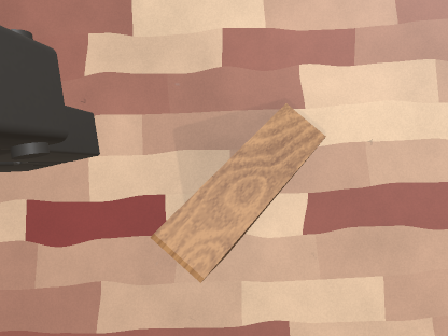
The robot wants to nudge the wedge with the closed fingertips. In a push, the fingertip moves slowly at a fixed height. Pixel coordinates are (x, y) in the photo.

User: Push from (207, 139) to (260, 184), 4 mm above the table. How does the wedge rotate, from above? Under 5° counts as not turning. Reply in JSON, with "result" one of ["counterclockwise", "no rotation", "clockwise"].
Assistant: {"result": "clockwise"}
